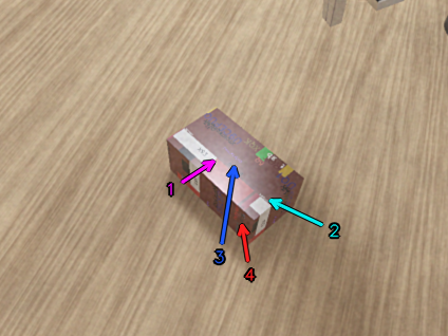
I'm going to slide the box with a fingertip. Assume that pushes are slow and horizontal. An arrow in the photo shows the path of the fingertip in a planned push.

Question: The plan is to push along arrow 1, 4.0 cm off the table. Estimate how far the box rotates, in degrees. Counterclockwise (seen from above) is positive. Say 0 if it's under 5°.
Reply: -14
